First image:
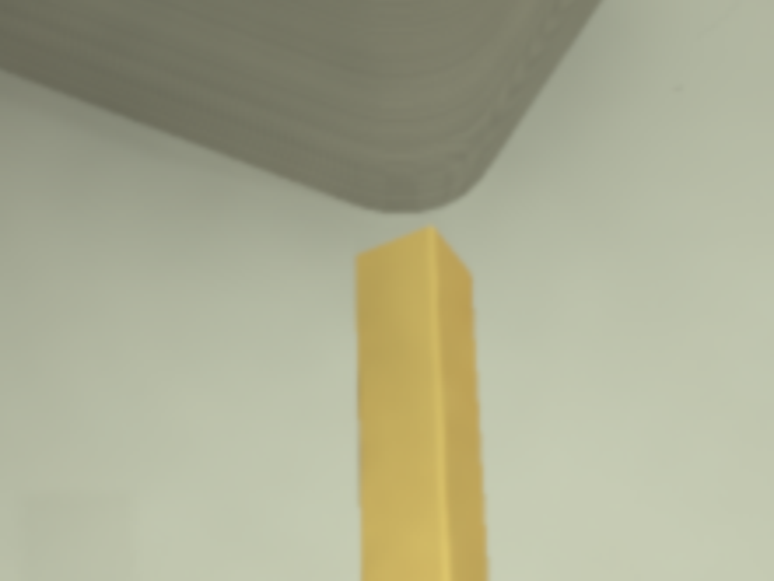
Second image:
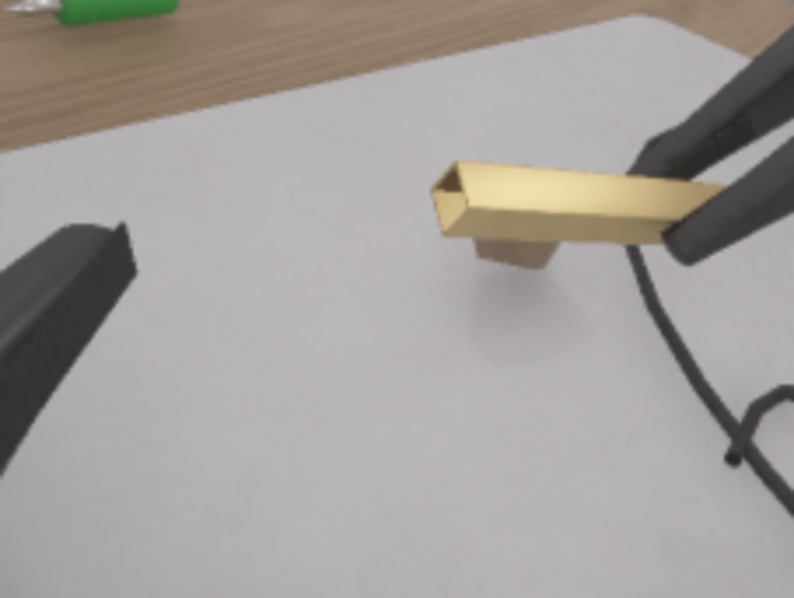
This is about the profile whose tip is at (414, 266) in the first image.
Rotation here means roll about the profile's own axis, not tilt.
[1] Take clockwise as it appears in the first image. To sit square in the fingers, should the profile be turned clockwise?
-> yes
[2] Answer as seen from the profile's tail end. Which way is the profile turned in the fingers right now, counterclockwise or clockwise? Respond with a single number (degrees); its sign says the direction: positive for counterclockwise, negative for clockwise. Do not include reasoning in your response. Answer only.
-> 28
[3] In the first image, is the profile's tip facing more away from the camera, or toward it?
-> away
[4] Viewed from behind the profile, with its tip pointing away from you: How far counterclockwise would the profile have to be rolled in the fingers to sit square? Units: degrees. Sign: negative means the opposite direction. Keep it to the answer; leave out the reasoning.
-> -28
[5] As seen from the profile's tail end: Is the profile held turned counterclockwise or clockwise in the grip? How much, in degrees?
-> counterclockwise, 28°
